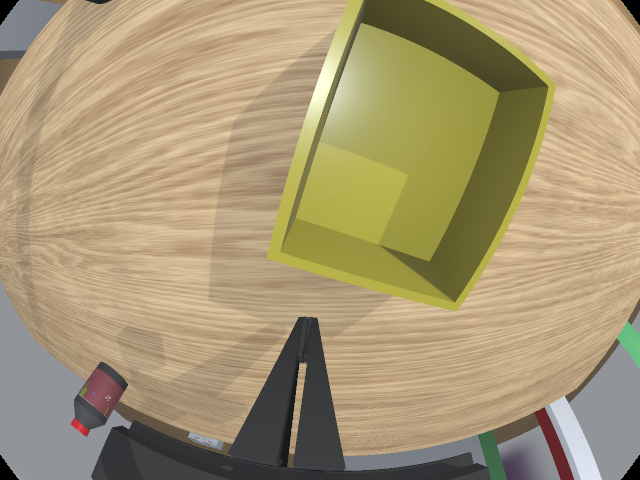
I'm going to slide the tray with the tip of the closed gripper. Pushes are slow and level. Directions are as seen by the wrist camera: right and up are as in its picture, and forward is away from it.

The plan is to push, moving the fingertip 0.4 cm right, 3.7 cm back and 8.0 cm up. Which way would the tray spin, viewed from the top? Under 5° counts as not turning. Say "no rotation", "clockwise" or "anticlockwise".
clockwise

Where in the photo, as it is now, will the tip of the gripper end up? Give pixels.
[314, 141]

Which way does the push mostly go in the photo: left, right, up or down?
up

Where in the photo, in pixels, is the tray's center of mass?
[414, 147]

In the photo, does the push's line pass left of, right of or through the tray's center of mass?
Left of it
